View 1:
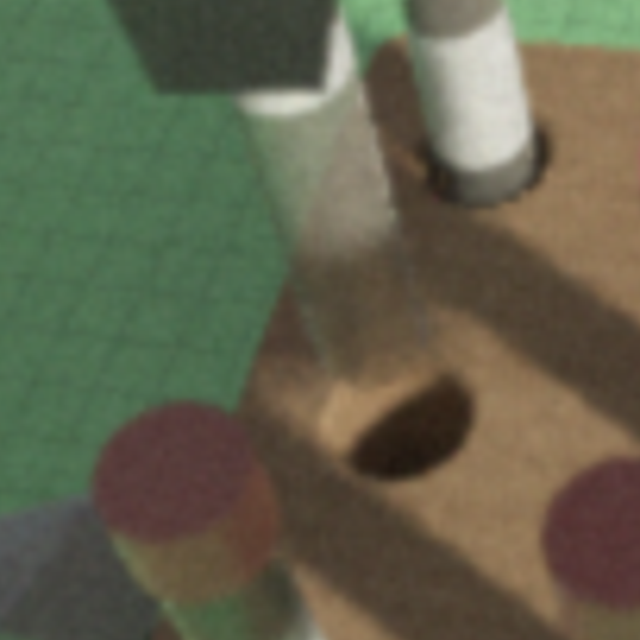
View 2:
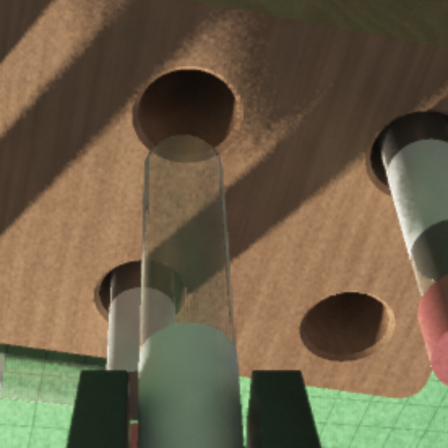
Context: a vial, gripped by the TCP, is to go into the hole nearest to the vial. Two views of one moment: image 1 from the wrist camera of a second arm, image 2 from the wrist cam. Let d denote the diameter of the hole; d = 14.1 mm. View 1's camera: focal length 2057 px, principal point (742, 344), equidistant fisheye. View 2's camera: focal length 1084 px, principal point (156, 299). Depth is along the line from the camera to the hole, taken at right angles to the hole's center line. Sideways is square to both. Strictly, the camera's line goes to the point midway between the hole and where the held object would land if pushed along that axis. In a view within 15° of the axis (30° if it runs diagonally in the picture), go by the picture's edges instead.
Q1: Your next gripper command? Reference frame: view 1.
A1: It's lined up and straight, so guide it straight in.

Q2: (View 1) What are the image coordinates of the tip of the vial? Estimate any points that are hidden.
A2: (374, 347)

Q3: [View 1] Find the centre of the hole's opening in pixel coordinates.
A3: (399, 416)

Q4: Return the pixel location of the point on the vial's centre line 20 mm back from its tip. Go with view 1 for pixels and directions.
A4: (330, 205)

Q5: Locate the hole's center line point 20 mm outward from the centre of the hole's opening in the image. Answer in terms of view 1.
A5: (358, 286)

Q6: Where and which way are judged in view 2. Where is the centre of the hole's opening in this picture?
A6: (187, 116)

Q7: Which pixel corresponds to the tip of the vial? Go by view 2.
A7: (183, 165)

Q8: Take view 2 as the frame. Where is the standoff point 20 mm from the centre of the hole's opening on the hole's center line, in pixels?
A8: (191, 199)

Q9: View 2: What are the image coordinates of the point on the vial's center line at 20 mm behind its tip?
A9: (185, 260)

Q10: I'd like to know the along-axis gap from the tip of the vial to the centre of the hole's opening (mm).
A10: 12.2

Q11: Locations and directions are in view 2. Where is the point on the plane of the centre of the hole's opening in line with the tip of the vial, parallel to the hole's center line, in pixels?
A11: (181, 116)

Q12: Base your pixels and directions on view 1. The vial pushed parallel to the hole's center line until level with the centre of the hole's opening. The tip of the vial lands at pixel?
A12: (399, 423)
